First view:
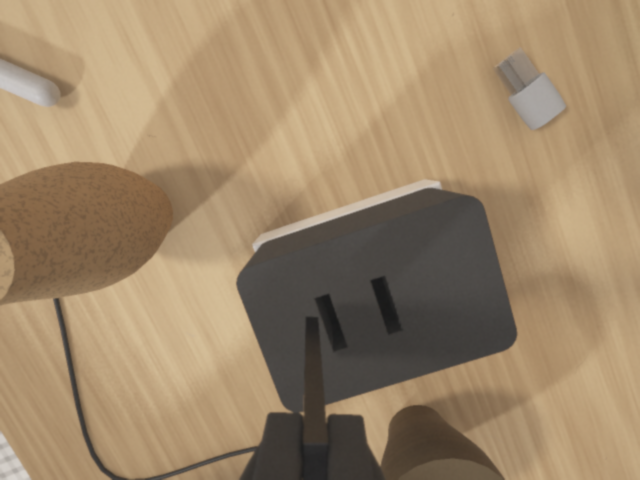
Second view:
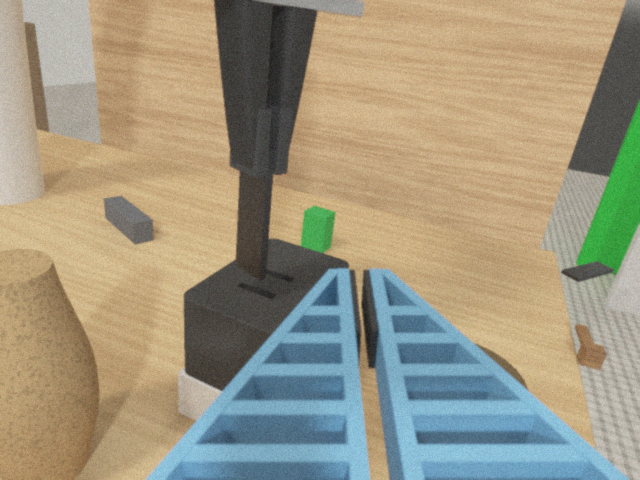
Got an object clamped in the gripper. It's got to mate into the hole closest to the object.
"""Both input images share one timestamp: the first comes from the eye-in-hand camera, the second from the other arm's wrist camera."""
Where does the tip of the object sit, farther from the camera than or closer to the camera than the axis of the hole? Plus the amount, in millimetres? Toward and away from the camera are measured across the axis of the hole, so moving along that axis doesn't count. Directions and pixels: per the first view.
Farther, 2.0 mm
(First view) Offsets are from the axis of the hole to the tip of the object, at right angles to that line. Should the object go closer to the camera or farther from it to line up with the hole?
Closer
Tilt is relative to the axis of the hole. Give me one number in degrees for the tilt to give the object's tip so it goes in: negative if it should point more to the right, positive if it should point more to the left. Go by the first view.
-2.1°
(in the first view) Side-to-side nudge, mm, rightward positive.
6.3 mm
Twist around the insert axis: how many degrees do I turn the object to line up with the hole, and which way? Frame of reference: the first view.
20.3°, counterclockwise
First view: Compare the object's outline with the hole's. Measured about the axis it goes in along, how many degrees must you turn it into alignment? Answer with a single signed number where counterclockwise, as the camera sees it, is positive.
+20.3 degrees
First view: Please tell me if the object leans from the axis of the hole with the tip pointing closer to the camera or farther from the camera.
Farther
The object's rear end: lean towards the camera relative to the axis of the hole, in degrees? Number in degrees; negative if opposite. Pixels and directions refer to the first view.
2.3
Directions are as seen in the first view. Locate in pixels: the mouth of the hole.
[331, 323]
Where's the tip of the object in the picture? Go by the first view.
[311, 346]
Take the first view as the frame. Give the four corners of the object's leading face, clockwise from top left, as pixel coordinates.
[305, 316], [318, 316], [316, 375], [304, 375]
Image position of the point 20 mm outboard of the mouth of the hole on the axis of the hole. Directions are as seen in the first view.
[332, 350]
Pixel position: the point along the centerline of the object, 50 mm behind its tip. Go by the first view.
[313, 458]
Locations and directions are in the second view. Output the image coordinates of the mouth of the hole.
[256, 290]
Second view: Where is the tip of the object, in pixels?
[250, 271]
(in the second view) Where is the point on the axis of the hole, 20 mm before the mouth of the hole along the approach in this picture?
[259, 253]
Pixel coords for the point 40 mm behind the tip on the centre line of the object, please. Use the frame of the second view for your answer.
[255, 188]
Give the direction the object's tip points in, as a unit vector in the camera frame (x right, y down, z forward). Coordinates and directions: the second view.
[-0.11, 0.92, 0.38]
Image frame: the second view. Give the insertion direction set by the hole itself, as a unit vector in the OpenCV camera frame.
[-0.11, 0.90, 0.42]
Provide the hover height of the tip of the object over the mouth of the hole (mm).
13.1 mm
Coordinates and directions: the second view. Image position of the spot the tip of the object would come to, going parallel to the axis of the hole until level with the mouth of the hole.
[248, 296]
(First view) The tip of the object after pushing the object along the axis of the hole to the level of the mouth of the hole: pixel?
[312, 328]
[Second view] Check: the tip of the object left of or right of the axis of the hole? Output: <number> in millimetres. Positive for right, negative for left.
-3.6
